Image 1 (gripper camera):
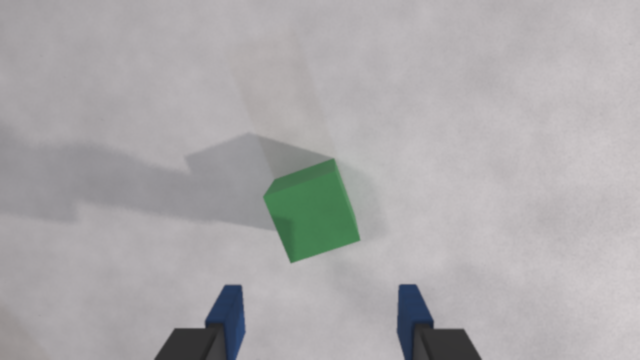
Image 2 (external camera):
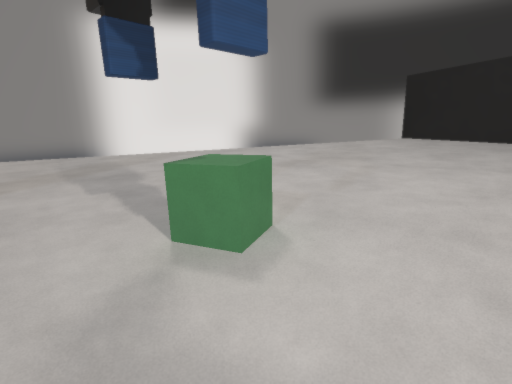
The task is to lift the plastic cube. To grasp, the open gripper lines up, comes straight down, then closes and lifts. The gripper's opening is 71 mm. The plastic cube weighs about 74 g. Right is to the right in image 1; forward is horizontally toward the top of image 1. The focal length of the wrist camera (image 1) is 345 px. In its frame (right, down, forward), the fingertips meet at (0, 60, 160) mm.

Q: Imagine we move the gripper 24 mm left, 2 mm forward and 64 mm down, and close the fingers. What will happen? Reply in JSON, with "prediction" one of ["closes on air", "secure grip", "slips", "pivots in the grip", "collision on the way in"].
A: {"prediction": "collision on the way in"}
